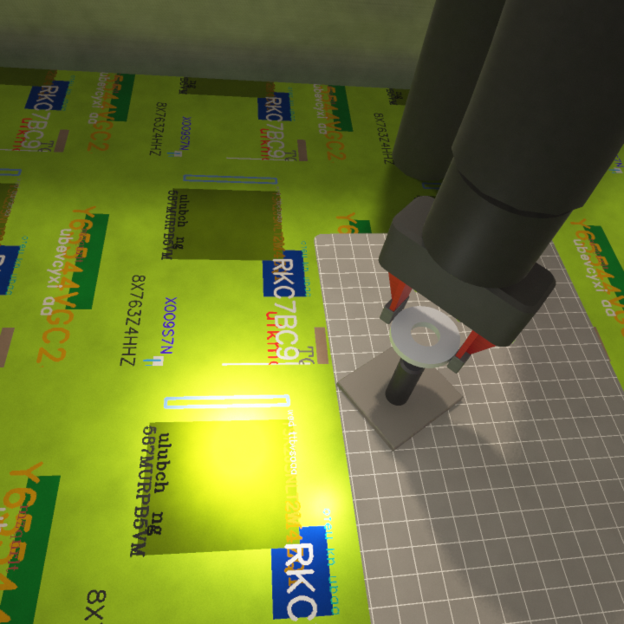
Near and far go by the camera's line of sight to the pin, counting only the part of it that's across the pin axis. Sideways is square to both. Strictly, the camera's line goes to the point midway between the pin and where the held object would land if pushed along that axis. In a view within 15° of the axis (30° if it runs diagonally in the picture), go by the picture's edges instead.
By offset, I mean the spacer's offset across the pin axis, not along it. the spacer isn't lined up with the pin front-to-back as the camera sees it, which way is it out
back, away from the camera
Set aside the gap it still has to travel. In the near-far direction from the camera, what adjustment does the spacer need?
Move it nearer the camera.
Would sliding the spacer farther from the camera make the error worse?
Yes
